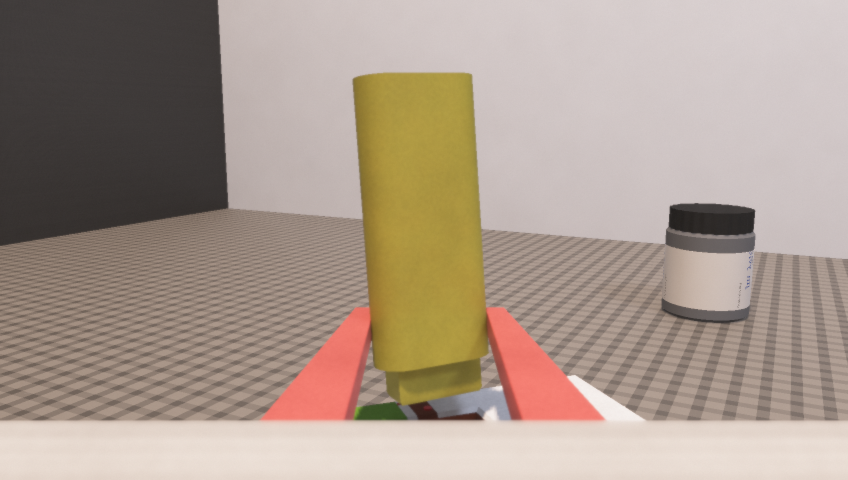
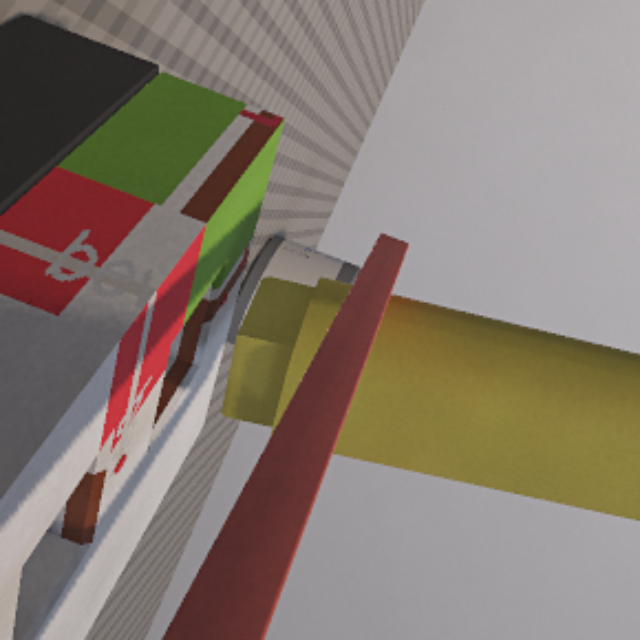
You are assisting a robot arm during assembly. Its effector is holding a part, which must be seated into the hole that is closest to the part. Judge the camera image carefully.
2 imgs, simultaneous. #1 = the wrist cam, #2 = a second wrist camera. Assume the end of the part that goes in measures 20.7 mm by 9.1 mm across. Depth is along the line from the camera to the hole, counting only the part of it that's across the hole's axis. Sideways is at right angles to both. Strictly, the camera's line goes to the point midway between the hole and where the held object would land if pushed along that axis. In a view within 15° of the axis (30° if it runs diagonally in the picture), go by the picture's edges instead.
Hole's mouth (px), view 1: [441, 424]
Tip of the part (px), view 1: [434, 393]
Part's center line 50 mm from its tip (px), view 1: [420, 182]
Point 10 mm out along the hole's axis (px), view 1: [441, 384]
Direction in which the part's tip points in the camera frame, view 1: [0.07, 0.99, 0.08]
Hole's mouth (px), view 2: [187, 355]
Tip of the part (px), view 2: [241, 345]
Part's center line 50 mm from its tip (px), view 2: [548, 416]
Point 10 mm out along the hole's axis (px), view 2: [249, 379]
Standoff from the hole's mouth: 6 mm
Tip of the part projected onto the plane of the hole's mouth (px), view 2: [202, 330]
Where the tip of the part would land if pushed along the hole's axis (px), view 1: [434, 418]
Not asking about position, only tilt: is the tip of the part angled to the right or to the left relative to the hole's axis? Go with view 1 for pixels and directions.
Right
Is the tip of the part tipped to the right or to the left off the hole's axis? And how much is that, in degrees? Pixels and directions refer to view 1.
Right, 4 degrees
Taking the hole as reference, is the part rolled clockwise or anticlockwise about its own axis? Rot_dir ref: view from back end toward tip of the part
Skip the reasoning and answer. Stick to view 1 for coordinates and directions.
Anticlockwise
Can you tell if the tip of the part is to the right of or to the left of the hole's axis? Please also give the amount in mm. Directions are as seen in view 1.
Left, 2 mm
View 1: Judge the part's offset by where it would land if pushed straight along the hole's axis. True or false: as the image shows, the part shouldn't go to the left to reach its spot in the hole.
True
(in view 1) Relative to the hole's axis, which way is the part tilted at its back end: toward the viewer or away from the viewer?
Away
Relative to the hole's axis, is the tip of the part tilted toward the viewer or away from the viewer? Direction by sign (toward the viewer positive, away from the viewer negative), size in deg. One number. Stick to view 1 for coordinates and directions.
5
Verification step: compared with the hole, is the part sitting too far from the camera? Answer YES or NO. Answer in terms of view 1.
YES
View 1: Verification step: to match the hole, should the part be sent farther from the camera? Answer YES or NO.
NO
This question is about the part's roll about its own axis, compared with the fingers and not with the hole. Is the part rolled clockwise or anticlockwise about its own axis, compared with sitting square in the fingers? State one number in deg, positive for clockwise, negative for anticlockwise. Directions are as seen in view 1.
-23
